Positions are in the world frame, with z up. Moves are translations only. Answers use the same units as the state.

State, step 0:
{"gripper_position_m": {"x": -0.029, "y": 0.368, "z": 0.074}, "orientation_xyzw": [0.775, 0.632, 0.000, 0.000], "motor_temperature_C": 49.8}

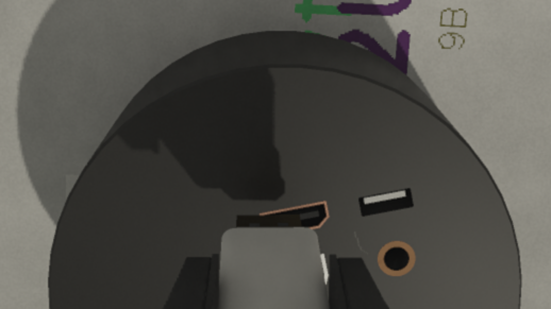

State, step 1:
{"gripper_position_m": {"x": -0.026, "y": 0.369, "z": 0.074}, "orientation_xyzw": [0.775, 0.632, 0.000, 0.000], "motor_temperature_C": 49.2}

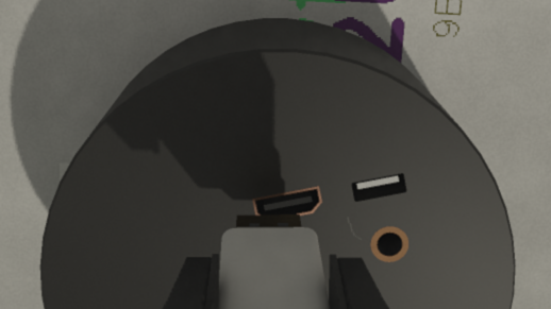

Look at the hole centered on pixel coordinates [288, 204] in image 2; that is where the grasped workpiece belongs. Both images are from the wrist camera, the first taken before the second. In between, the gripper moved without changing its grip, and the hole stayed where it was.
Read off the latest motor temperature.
49.2 C
